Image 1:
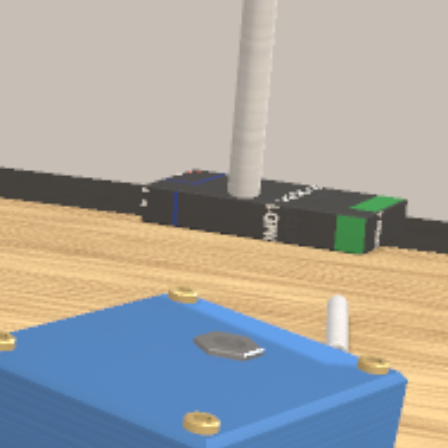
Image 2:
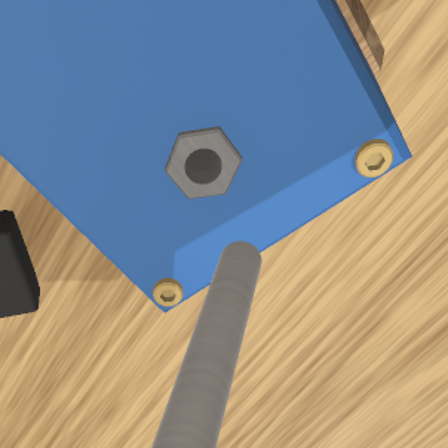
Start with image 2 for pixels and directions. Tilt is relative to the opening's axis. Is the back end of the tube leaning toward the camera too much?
Yes

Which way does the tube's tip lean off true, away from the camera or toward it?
Away

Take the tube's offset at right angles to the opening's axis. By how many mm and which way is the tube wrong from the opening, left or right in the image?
5 mm right

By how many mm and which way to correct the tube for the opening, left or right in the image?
5 mm left

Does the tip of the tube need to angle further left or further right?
Further left

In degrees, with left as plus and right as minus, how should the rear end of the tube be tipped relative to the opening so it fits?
-11°

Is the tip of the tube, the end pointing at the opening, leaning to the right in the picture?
Yes
